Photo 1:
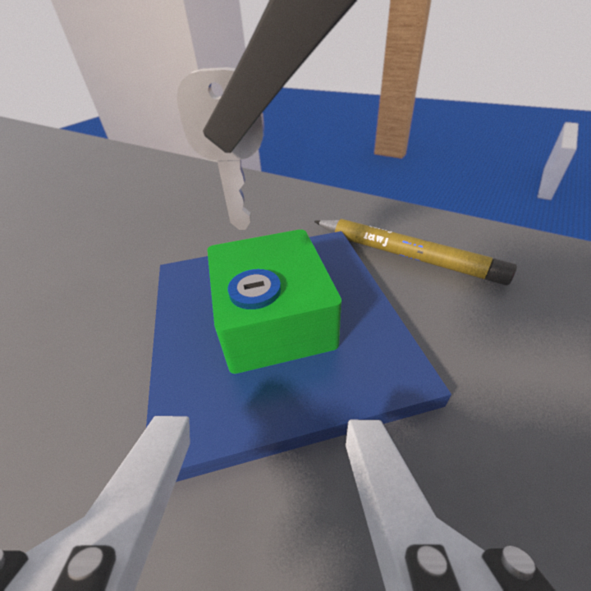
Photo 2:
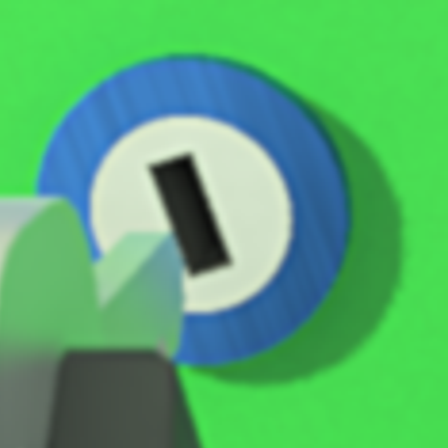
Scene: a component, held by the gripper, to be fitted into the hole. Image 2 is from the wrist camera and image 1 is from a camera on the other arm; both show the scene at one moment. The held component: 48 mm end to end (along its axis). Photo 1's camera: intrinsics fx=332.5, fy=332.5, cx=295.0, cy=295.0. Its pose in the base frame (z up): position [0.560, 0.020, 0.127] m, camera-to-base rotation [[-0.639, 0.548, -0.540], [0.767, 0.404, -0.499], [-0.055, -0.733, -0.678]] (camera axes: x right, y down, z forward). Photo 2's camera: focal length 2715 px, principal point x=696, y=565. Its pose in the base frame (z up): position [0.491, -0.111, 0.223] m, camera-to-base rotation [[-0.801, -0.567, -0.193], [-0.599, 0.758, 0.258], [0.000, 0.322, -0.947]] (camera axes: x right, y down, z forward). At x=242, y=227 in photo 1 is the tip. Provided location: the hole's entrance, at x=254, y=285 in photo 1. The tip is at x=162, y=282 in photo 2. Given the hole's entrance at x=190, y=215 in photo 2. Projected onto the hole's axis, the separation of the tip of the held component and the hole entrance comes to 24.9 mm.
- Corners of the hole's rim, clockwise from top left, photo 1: x=243, y=284, x=263, y=280, x=264, y=285, x=244, y=290
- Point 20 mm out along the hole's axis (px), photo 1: x=246, y=243
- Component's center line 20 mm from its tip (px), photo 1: x=232, y=173
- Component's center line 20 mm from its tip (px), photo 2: x=91, y=367
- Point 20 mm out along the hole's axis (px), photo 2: x=133, y=279
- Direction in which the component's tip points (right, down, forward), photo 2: [0.00, -0.32, 0.95]
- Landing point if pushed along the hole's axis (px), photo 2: x=231, y=202
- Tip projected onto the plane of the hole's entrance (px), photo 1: x=252, y=280
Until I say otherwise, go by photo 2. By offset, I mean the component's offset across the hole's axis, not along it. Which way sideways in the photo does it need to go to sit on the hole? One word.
left
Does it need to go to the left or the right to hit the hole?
left
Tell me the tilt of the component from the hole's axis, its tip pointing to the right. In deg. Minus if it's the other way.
0.0
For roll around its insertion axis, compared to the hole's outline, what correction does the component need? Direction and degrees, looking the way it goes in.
Counterclockwise 17.1°
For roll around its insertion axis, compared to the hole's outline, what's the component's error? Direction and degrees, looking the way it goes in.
Clockwise 17.1°
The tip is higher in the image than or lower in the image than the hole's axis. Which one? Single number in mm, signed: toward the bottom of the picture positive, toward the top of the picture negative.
-0.9
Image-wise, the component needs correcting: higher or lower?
Lower
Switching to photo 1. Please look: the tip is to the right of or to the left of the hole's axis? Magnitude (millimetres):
0.2 mm left
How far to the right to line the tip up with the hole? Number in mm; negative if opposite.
0.2
